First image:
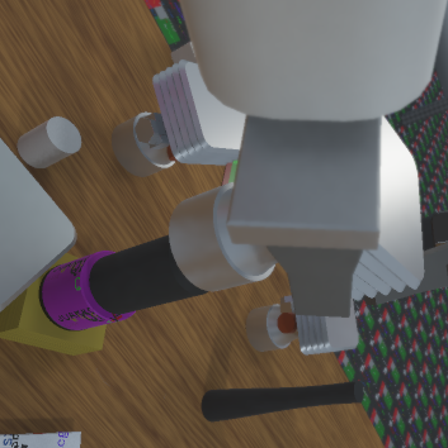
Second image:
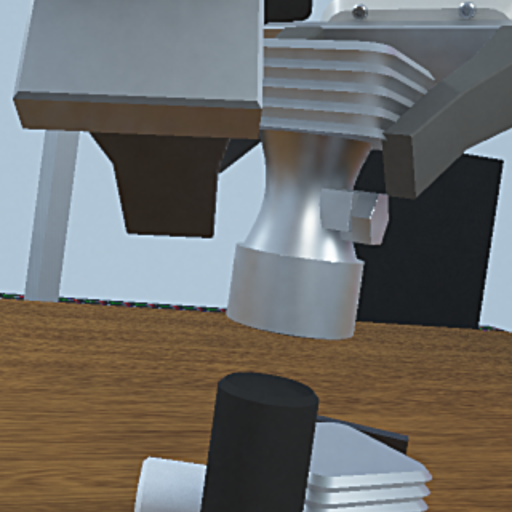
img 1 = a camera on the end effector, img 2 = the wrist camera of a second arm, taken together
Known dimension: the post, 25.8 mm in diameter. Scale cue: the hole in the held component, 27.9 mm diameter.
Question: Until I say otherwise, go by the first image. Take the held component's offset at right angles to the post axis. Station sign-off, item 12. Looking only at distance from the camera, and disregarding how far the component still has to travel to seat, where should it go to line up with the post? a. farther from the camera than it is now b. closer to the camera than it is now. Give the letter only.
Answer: a

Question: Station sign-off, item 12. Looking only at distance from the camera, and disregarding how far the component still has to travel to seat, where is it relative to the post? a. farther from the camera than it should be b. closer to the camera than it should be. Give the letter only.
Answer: b

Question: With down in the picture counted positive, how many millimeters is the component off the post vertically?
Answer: -4.9 mm

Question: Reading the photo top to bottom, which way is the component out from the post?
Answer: Toward the top
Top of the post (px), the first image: (197, 261)
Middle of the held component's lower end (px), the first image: (205, 244)
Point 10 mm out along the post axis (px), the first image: (217, 255)
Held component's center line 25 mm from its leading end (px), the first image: (261, 227)
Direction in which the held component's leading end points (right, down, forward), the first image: [-0.85, 0.18, 0.49]
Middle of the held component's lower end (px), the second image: (288, 324)
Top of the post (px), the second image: (269, 384)
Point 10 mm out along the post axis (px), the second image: (274, 345)
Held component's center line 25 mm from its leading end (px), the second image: (302, 231)
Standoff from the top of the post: 14.1 mm
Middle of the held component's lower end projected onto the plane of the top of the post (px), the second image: (281, 376)
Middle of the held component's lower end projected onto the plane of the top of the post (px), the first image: (176, 253)
